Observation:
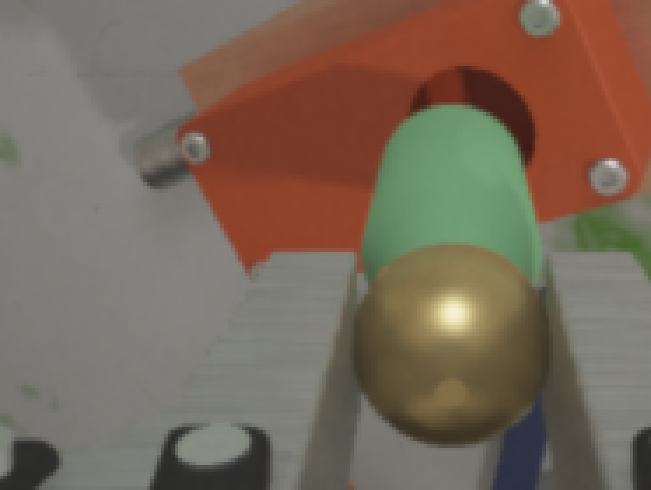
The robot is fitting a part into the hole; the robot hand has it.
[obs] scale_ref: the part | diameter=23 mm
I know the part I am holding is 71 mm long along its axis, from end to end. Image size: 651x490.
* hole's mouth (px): (470, 130)
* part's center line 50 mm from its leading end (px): (451, 300)
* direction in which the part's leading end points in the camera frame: [0.00, -0.26, 0.97]
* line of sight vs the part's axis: 17°
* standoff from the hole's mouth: 16.6 mm
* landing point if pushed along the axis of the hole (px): (481, 134)
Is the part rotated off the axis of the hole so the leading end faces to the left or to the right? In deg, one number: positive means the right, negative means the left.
-18
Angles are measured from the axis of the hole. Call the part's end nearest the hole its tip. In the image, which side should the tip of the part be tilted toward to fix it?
Right
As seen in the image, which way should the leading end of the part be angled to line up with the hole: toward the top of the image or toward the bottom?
top
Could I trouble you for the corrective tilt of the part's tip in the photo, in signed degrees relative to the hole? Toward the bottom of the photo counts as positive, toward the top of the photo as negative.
-9°
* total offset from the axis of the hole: 2.0 mm
